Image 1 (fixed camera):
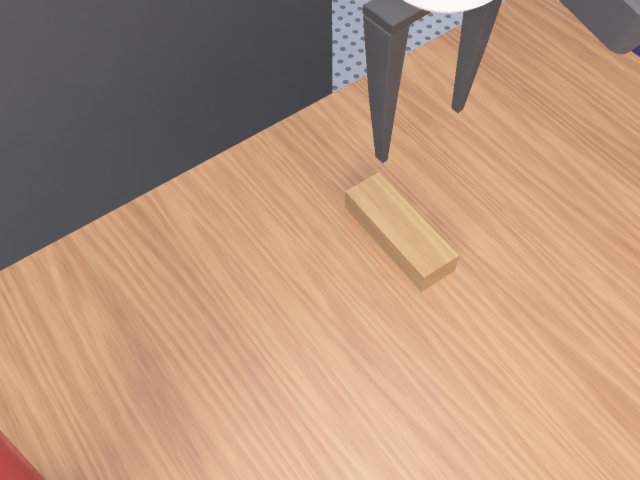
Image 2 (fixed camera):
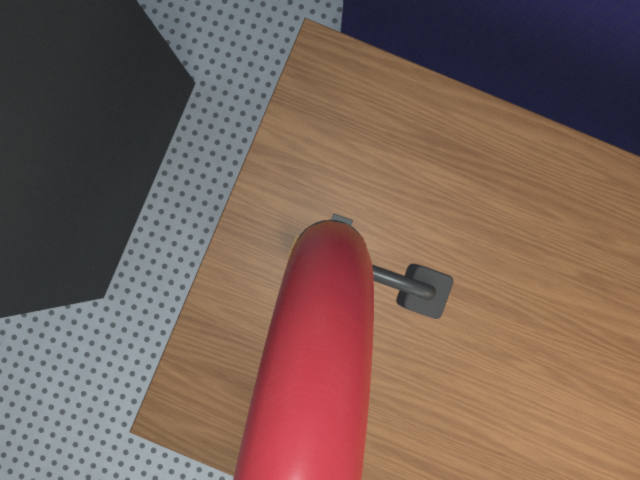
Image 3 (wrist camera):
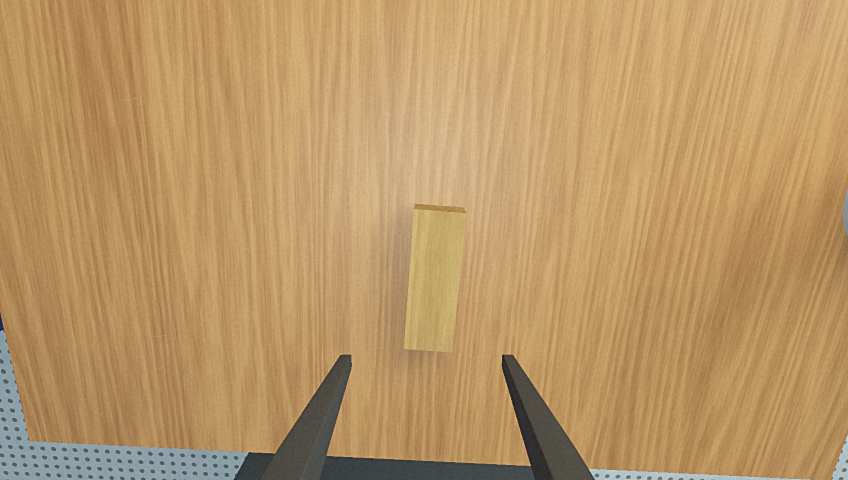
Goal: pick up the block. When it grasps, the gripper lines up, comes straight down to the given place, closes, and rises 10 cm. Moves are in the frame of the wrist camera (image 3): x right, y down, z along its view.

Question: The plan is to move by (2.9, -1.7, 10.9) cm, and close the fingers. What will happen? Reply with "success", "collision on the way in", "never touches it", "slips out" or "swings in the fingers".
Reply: collision on the way in

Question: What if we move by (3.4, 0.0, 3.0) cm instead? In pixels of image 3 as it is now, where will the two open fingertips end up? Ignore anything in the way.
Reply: (432, 341) and (560, 341)

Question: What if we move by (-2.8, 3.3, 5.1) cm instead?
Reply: (316, 393) and (430, 393)

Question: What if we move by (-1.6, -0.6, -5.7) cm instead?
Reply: (254, 399) and (483, 399)

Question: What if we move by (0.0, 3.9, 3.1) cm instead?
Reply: (363, 422) and (489, 422)
